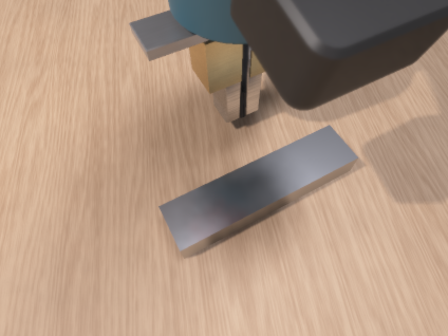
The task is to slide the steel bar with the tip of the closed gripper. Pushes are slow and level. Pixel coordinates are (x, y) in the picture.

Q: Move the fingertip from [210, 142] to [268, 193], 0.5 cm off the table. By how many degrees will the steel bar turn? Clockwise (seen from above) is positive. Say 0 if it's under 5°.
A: 0
